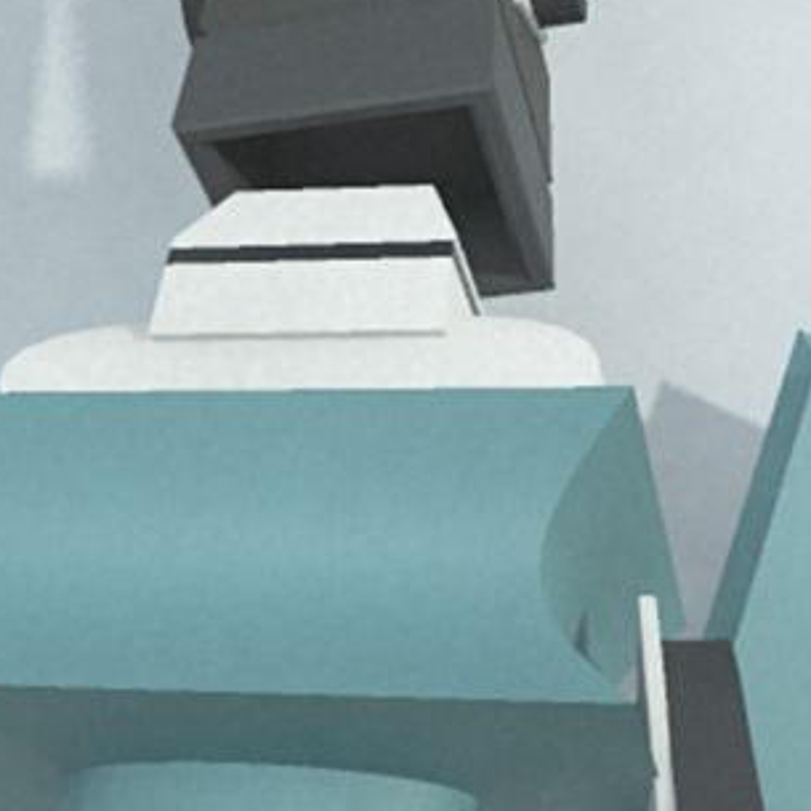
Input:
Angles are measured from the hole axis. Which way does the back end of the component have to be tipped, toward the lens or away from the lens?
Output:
Toward the lens

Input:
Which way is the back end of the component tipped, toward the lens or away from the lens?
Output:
Away from the lens

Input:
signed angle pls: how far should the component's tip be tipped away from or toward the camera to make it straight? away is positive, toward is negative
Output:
+8°

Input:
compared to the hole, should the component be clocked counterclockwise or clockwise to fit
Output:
counterclockwise

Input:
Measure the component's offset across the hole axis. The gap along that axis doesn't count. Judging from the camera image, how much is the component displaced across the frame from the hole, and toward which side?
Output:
1 mm toward the left

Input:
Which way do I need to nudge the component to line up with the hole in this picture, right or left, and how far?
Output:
Right, 1 mm

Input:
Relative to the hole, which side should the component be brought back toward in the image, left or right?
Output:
Right

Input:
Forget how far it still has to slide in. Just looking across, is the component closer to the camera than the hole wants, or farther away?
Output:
closer

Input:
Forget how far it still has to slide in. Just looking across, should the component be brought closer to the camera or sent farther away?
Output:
farther away

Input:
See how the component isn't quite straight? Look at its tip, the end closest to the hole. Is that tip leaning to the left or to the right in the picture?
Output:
Right

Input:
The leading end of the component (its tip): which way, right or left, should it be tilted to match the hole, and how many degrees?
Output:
Left, 2°

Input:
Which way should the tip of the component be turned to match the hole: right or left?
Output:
Left
